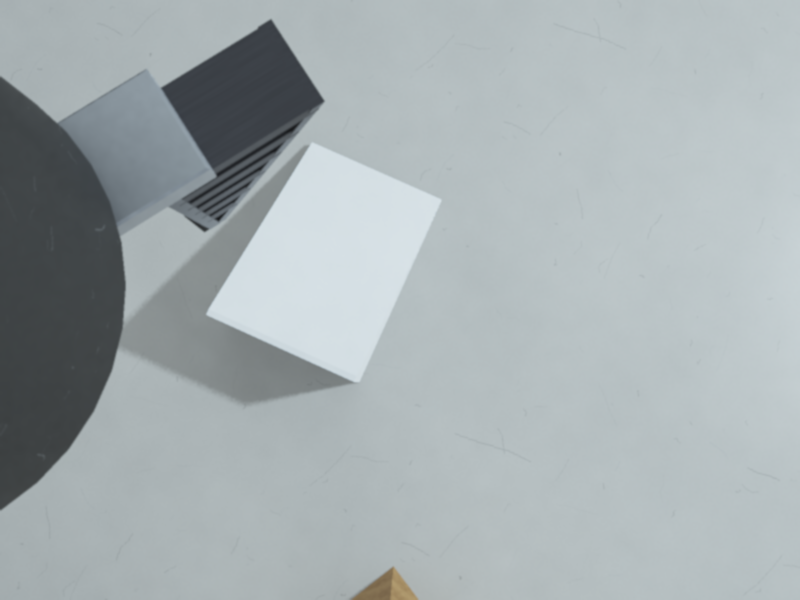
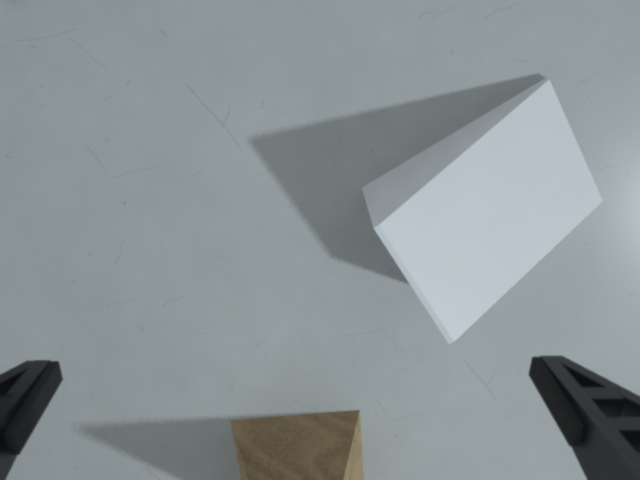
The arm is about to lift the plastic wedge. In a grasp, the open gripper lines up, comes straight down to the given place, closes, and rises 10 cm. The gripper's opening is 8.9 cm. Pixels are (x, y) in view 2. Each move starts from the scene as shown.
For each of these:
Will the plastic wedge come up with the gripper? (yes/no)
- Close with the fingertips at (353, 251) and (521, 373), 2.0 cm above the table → no
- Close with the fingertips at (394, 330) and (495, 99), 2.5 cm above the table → no
